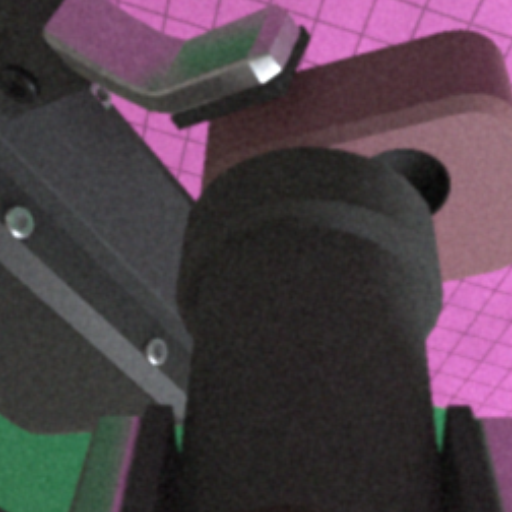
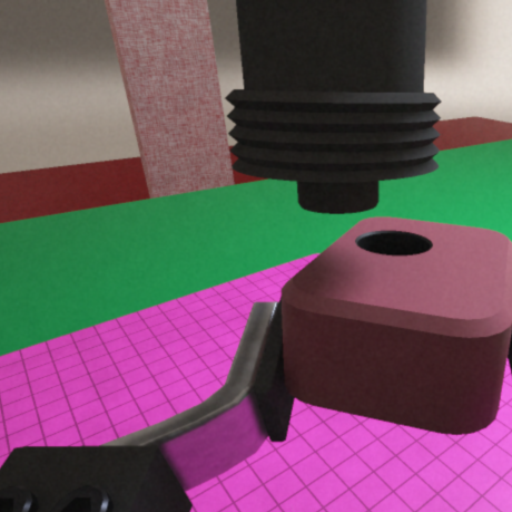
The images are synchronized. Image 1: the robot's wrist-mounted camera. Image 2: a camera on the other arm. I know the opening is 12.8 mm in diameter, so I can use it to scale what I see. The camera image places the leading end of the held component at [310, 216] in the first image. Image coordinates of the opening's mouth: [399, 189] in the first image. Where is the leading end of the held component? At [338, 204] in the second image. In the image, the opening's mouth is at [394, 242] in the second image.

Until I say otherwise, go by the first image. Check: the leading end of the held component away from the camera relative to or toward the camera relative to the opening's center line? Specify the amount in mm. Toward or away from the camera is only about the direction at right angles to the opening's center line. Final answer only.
4.0 mm toward

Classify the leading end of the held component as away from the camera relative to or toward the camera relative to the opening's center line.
toward

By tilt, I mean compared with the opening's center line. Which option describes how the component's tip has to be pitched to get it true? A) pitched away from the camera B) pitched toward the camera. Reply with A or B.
B

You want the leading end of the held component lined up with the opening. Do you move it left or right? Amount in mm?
11.5 mm right

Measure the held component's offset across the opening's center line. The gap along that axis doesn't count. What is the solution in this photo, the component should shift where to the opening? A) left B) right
B

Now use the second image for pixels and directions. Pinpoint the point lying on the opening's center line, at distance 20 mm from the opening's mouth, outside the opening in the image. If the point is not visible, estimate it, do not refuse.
[400, 123]

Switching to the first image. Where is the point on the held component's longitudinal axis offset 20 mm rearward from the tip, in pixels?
[309, 338]

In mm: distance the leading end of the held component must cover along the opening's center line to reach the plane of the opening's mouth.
8.4 mm

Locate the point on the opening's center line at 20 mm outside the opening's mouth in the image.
[412, 303]

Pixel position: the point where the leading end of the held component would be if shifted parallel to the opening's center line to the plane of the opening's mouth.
[309, 171]

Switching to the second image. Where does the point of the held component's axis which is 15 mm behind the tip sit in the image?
[336, 98]

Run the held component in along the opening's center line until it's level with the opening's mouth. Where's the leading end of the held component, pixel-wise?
[338, 256]

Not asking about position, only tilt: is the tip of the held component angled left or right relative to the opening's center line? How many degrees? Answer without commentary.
2.1° right

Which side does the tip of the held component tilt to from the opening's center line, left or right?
right

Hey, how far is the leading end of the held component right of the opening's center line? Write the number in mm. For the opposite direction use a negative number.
-9.1

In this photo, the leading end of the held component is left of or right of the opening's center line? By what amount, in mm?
9.1 mm left
